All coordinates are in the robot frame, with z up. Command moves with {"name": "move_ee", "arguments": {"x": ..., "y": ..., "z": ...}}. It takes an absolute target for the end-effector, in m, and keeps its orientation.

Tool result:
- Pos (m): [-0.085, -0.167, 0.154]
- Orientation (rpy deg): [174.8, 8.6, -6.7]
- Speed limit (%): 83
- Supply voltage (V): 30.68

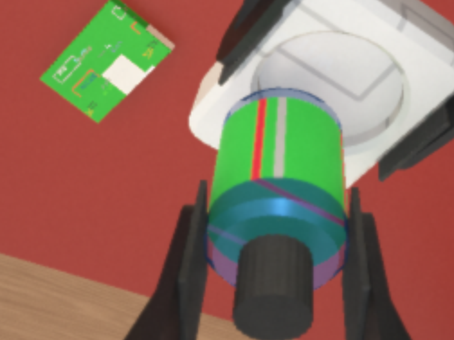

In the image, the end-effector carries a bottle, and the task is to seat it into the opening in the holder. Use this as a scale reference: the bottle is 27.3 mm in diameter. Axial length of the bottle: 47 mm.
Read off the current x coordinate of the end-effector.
-0.085
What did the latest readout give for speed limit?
83%
